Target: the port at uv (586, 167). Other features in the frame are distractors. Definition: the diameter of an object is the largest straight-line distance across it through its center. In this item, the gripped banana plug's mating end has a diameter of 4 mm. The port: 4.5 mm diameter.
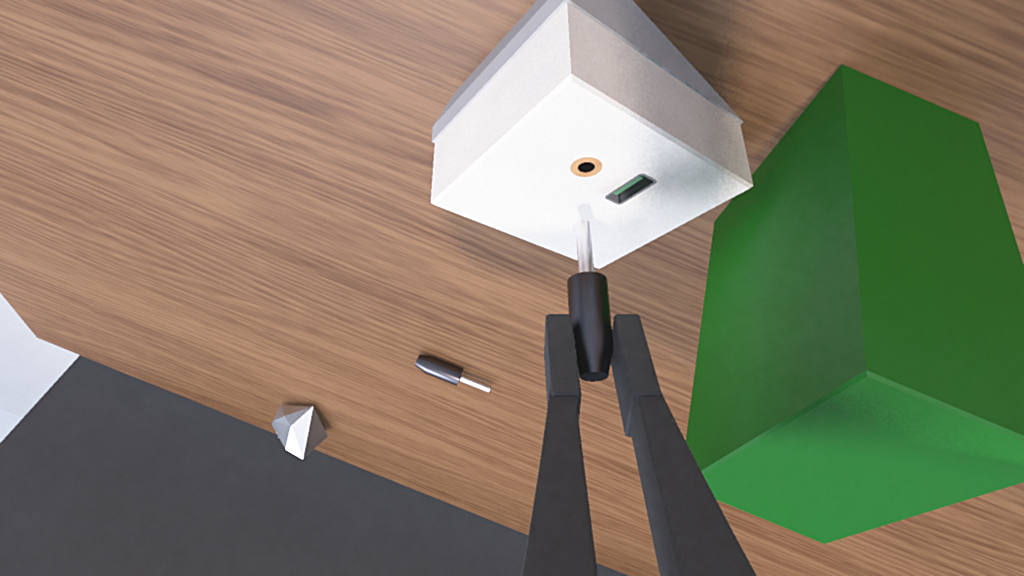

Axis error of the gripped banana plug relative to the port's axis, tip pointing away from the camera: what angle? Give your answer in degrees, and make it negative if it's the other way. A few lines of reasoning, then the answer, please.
Tip at (582, 222)
30 mm back along its center line: (590, 324)
If it were straight, that would be at (589, 327)
The difference has a component of 2.3 px toward the camera
At about 1.57 px/mm, that's 2.3 / 1.57 = 1.5 mm
Its rear end leans asin(1.5 / 30) = 3° that way, so its tip points away from the camera
Answer: +3
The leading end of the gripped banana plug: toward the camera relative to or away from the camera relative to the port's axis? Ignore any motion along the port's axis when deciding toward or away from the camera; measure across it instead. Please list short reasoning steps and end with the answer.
Tip at (582, 222), port at (586, 167)
Gap along the axis ≈ 9.0 mm
Pushed straight in, it lands at (581, 194)
Its miss has a component of 26.2 px away from the camera
Scale that way ≈ 2.28 px/mm
Offset = 26.2 / 2.28 = 11.5 mm
Answer: away
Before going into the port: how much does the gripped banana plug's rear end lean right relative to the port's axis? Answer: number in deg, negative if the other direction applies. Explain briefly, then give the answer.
Tip at (582, 222)
30 mm back along its center line: (590, 324)
If it were straight, that would be at (589, 327)
The difference has a component of 1.4 px right
At about 4.18 px/mm, that's 1.4 / 4.18 = 0.3 mm
Its rear end leans asin(0.3 / 30) = 1° that way, so its tip points left
Answer: +1
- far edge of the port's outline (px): (586, 172)
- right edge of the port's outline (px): (595, 166)
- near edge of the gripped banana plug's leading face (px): (582, 219)
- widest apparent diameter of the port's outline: 18 px
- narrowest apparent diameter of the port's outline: 11 px
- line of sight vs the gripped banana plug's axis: 55 degrees
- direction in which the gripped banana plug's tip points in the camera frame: [0.00, -0.88, 0.48]
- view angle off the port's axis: 53 degrees
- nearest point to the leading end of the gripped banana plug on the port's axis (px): (588, 196)
